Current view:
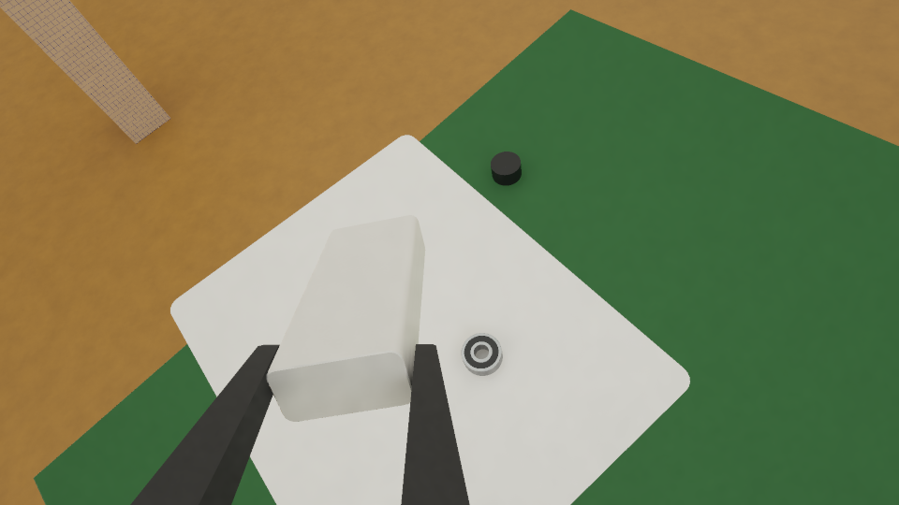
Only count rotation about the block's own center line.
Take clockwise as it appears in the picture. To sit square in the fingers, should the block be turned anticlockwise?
No

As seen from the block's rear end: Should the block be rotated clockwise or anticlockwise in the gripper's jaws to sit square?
Clockwise

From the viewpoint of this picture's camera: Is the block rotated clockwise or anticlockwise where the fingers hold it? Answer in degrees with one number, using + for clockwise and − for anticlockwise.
-11

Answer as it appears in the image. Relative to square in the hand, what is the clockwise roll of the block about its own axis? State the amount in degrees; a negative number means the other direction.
-11
